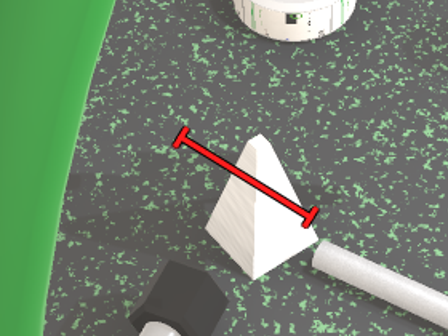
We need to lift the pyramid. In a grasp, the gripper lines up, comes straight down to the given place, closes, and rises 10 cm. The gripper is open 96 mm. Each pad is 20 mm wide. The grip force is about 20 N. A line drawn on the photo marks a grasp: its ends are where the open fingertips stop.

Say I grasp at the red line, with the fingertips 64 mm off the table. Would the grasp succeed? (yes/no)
yes
